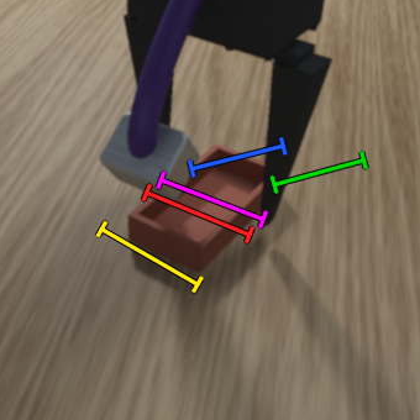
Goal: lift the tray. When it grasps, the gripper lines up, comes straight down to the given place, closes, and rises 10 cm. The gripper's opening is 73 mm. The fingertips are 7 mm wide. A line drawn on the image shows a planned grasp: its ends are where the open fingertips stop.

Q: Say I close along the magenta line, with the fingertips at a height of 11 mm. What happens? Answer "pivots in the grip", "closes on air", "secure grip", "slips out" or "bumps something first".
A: secure grip
